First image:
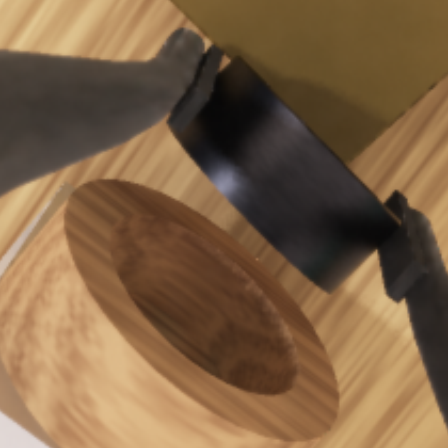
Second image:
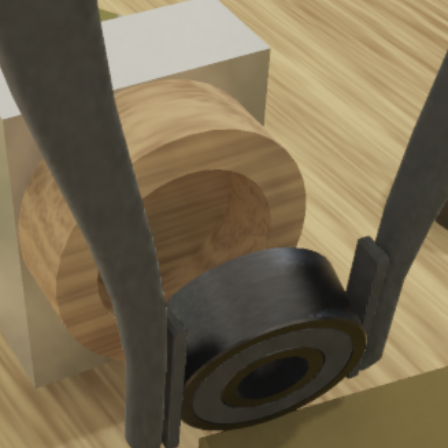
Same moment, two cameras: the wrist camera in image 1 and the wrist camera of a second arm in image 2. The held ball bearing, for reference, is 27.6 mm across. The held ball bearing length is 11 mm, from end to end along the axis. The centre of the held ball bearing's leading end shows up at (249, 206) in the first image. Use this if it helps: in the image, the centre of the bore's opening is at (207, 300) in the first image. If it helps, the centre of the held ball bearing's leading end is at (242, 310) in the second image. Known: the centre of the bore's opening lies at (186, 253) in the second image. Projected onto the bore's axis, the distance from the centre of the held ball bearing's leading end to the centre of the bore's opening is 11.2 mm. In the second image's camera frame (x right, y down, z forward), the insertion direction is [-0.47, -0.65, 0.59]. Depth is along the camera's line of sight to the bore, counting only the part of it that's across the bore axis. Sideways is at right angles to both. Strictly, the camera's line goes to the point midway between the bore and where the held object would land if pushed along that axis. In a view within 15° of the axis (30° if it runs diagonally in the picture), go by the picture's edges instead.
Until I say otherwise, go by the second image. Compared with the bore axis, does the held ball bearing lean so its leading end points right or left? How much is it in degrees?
right, 13 degrees

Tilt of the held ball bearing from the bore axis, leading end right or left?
right

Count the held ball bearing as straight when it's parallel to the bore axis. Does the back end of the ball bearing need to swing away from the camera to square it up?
No

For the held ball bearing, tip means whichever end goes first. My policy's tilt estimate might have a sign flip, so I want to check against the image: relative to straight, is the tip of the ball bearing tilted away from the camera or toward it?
The tip is tilted toward the camera.

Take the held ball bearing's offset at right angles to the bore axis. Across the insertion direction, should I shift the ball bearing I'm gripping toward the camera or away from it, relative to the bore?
I should shift it toward the camera.

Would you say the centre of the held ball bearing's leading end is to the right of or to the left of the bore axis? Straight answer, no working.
right

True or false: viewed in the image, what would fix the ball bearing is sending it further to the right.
False
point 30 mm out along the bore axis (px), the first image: (373, 110)
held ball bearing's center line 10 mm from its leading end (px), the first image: (310, 146)
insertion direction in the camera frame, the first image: [-0.63, 0.75, 0.19]
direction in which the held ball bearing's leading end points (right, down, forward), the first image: [-0.72, 0.70, -0.06]
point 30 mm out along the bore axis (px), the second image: (298, 392)
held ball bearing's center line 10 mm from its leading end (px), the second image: (269, 369)
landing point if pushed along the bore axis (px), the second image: (203, 263)
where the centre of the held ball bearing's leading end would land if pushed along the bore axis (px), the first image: (190, 274)

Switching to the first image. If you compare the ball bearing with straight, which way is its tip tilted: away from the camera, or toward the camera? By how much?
Toward the camera, 15 degrees

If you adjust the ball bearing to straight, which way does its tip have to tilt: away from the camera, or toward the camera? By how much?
Away from the camera, 15 degrees

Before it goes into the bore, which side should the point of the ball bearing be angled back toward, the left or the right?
It should be angled back toward the right.

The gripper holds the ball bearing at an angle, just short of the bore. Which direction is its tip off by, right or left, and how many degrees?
Left, 4 degrees
